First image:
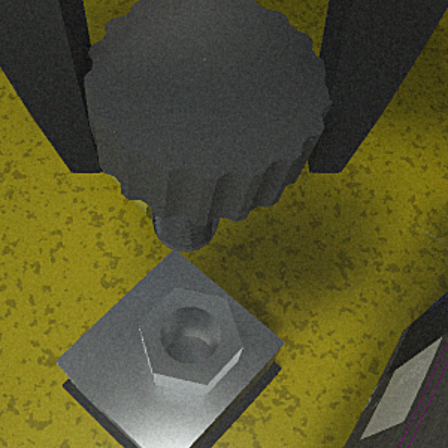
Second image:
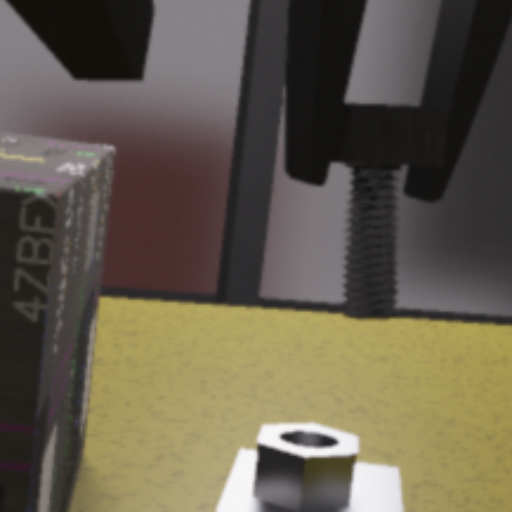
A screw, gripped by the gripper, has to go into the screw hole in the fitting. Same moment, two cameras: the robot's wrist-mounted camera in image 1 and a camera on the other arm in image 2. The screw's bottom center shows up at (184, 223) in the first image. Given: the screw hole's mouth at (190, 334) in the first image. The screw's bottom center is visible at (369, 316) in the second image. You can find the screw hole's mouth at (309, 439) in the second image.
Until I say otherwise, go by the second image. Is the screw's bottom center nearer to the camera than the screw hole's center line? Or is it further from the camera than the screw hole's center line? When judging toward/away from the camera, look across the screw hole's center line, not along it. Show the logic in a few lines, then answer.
The second image: bottom at (369, 316), screw hole at (309, 439)
The first image: bottom at (184, 223), screw hole at (190, 334)
Let g be the gap along the axis, d the offset away from the second image's camera, and s the offset to the right in the second image
s ≈ 9.3 mm
In the second image it looks 26.5 mm out along the axis: 0.96 g + 0.29 d - 0.01 s = 26.5
In the first image it looks 20.2 mm out along the axis: 0.31 g - 0.73 d + 0.61 s = 20.2
Solving: g = 29.9 mm, d = -7.2 mm
=> Nearer

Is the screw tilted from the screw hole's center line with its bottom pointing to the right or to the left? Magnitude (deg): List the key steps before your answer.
Bottom at (369, 316)
30 mm back along its center line: (373, 170)
If it were straight, that would be at (389, 171)
The difference has a component of 15.8 px to the left
At about 4.93 px/mm, that's 15.8 / 4.93 = 3.2 mm
Its top leans asin(3.2 / 30) = 6° that way, so its bottom points to the right
=> Right, 6°

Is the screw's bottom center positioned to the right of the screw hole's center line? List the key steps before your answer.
Bottom at (369, 316), screw hole at (309, 439)
Gap along the axis ≈ 29.9 mm
Pushed straight in, it lands at (351, 454)
Its miss has a component of 43.6 px to the right
Scale that way ≈ 4.7 px/mm
Offset = 43.6 / 4.7 = 9.3 mm
=> Yes

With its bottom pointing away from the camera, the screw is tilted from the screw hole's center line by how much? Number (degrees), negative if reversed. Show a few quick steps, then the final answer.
If it were straight, the screw would be seen about 80° from end-on
It's seen about 82° from end-on
Its top leans 82 - 80 = 2° further from the camera, so its bottom points nearer to the camera
=> -2
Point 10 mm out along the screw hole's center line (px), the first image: (191, 320)
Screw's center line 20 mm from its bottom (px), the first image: (193, 168)
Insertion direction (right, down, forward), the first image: [-0.05, 0.41, 0.91]
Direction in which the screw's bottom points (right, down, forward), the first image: [-0.11, 0.32, 0.94]
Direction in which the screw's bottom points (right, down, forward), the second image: [-0.03, 0.99, 0.12]
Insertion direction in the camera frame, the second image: [-0.14, 0.98, 0.14]
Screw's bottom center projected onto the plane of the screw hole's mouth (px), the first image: (183, 286)

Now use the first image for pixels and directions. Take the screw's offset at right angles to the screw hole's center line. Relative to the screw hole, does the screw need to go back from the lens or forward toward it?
Forward toward the lens, 11.7 mm.

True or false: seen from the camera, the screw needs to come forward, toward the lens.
True
